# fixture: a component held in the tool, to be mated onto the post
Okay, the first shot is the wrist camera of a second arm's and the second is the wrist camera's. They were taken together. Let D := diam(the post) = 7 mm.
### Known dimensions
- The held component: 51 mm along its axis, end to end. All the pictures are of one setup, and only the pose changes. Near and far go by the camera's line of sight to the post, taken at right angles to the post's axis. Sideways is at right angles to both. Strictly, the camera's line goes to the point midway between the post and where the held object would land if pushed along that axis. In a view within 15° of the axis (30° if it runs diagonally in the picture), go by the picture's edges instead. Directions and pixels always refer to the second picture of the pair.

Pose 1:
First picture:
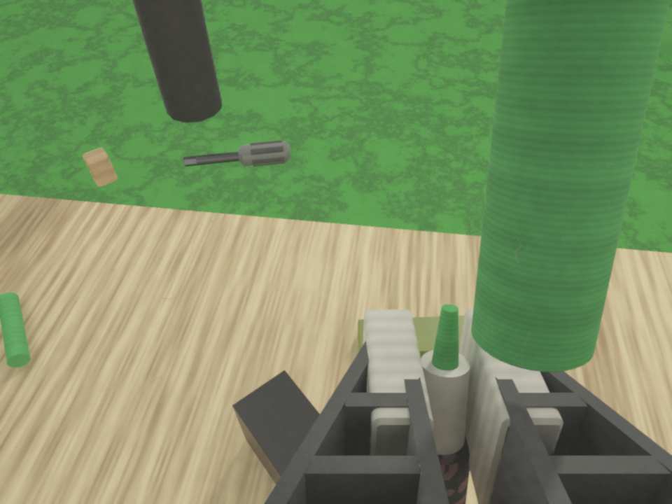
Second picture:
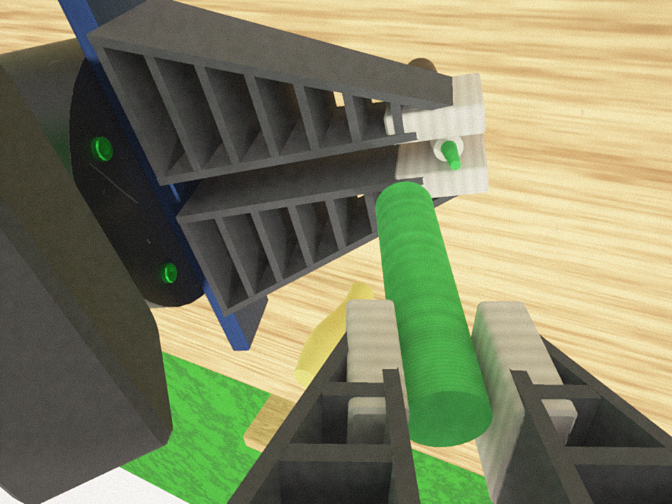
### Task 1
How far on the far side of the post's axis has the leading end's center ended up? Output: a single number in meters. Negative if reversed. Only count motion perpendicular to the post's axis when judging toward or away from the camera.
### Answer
0.0040
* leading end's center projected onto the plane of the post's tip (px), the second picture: [402, 199]

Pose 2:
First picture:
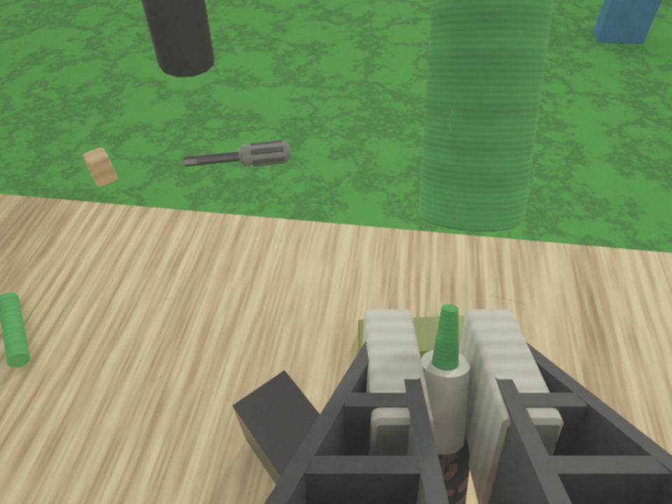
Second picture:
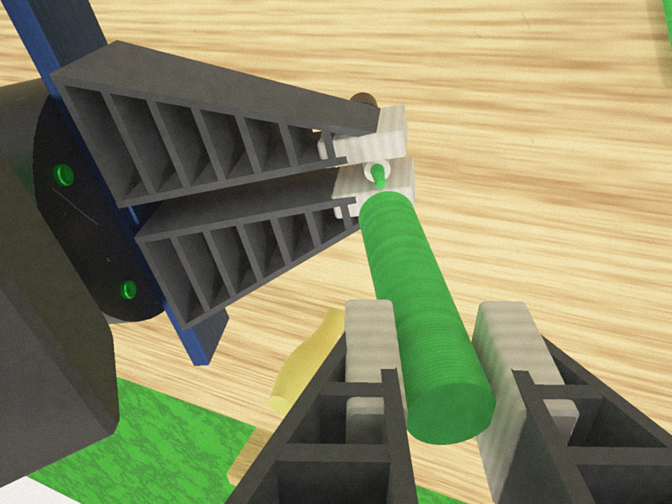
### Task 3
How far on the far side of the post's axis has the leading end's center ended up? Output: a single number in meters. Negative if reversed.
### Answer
0.0013
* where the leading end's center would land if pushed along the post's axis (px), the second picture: [380, 190]

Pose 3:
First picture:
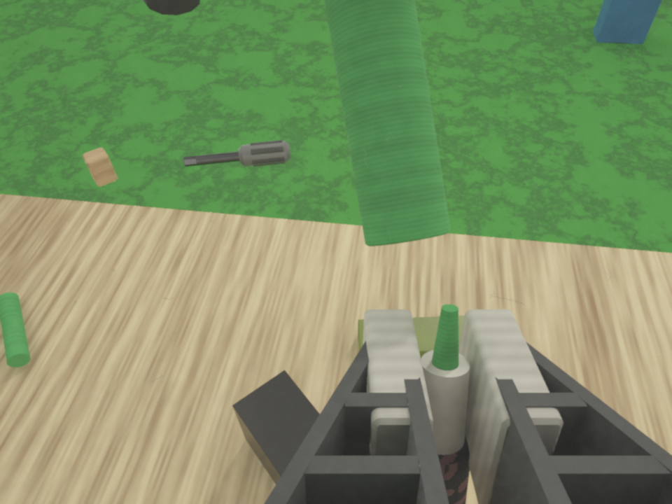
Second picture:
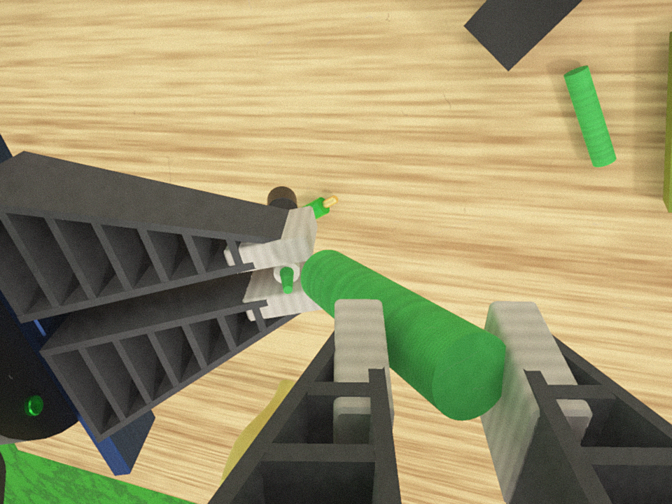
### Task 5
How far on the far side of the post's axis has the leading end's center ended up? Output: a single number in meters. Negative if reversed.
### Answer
-0.0055
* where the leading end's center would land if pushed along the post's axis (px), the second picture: [323, 263]

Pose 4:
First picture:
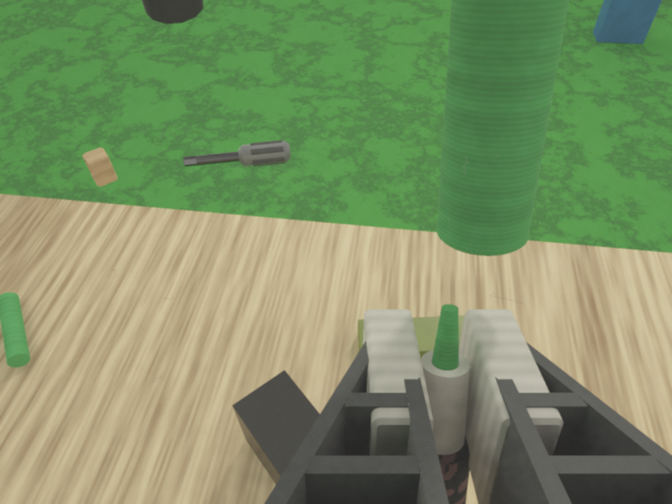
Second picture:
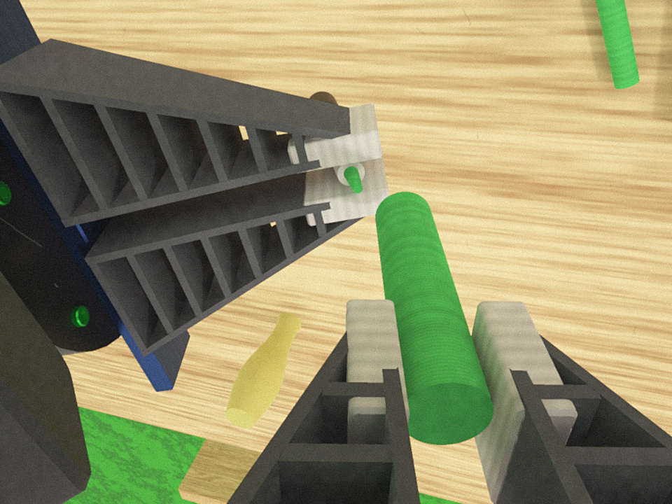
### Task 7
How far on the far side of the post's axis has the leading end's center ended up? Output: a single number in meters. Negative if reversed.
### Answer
0.0068
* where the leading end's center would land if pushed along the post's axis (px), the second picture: [394, 200]

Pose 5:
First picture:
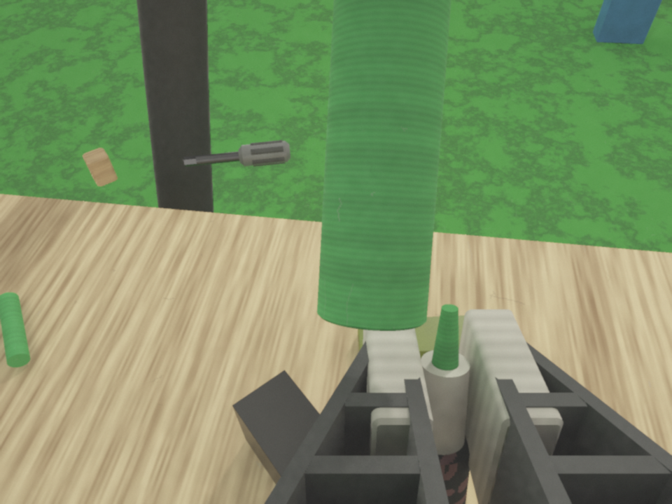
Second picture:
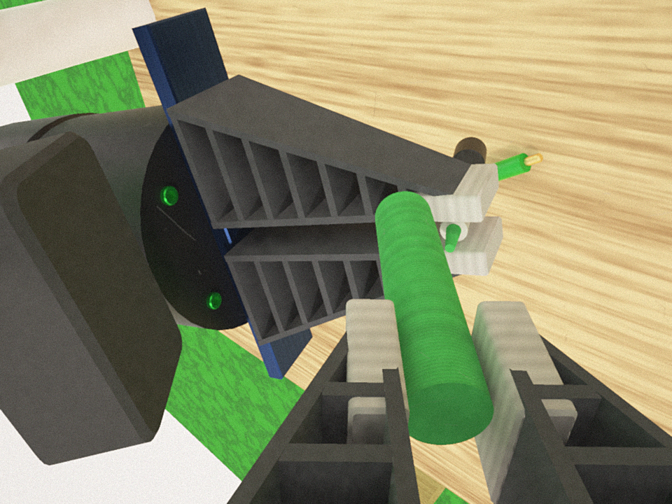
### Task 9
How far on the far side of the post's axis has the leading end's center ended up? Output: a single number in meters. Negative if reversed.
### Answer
-0.0065
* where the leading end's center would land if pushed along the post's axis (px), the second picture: [405, 209]
